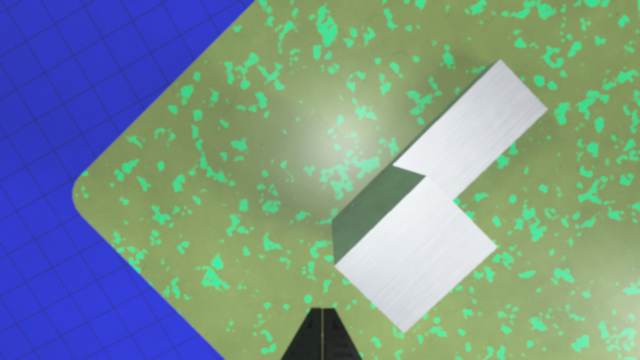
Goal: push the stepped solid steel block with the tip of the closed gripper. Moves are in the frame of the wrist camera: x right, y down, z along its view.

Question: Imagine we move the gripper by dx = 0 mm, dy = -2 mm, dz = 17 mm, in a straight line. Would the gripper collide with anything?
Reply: No.

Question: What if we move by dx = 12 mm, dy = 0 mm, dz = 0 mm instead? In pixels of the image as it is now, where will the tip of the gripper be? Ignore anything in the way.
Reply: [354, 329]
